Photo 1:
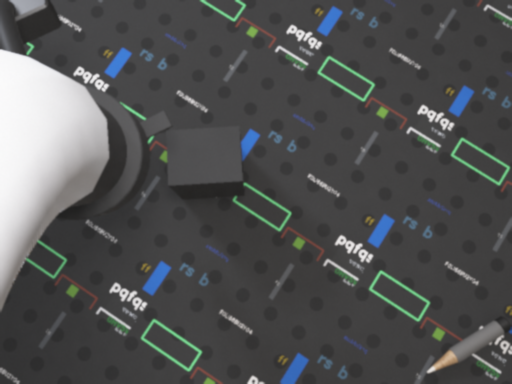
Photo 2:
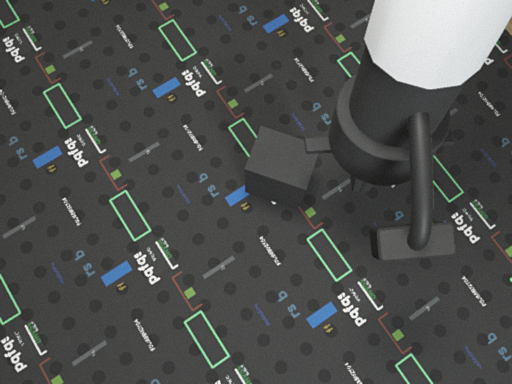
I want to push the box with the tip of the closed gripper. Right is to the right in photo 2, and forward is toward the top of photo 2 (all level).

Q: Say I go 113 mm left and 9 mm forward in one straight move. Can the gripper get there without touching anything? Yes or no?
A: No
